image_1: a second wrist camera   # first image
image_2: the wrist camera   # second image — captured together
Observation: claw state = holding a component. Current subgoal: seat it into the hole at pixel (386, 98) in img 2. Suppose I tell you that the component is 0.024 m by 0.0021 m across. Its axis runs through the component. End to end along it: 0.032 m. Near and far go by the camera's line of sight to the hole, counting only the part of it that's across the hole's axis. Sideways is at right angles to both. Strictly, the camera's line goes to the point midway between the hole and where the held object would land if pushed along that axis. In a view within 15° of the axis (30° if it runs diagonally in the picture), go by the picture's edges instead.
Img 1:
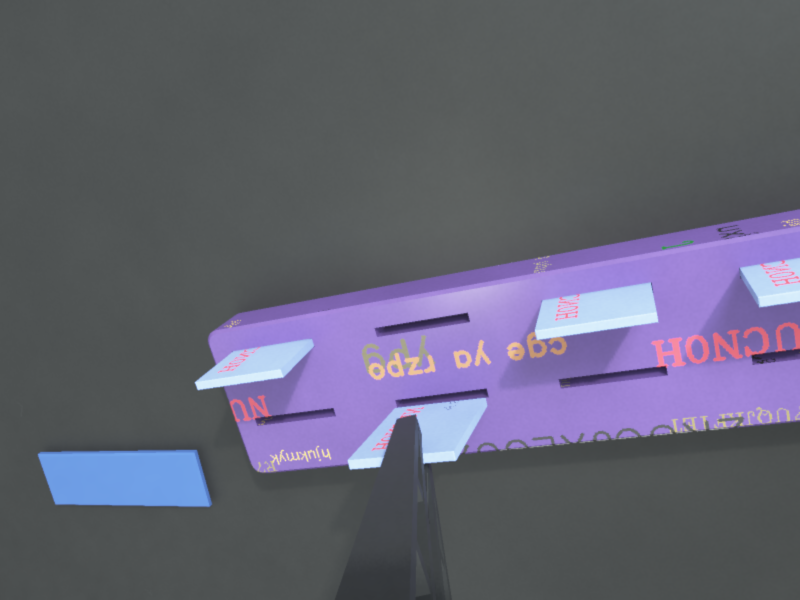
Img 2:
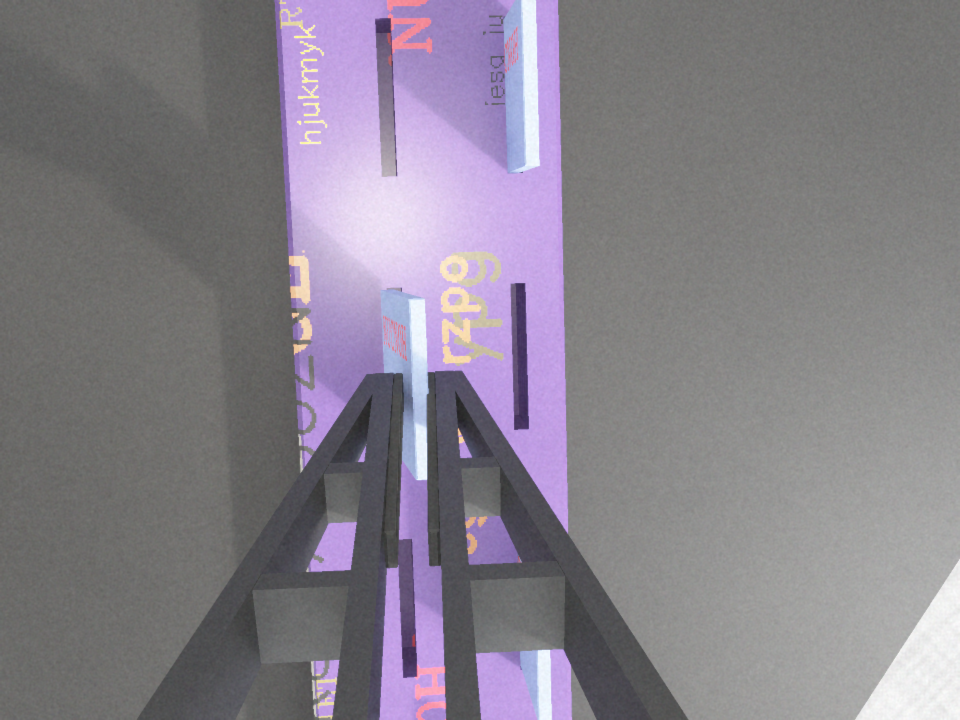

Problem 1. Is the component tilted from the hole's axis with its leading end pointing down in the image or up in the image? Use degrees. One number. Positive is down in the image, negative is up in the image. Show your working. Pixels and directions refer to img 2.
Leading end at (390, 364)
30 mm back along its center line: (418, 388)
If it were straight, that would be at (391, 395)
The difference has a component of 6.4 px up in the image
At about 7.43 px/mm, that's 6.4 / 7.43 = 0.9 mm
Its rear end leans asin(0.9 / 30) = 2° that way, so its leading end points down in the image
Final answer: +2
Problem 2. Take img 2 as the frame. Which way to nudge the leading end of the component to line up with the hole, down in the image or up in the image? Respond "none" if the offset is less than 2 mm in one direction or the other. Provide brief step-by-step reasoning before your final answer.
Leading end at (390, 364), hole at (386, 98)
Gap along the axis ≈ 2.1 mm
Pushed straight in, it lands at (390, 362)
Its miss has a component of 264.2 px down in the image
Scale that way ≈ 6.28 px/mm
Offset = 264.2 / 6.28 = 42.1 mm
Final answer: Up
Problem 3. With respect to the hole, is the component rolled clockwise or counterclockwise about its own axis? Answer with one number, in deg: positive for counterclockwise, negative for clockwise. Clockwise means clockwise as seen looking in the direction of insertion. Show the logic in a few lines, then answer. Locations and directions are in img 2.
Across its leading end, its midline runs from (386, 289) to (393, 437)
Matched to the hole, that would run from (386, 289) to (393, 437)
So it's rolled about 0°
Final answer: 0
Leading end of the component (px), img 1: (440, 406)
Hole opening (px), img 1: (294, 417)
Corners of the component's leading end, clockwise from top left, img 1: (395, 407), (485, 397), (487, 405), (397, 415)
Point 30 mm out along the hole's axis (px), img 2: (387, 71)
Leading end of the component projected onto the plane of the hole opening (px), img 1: (442, 402)
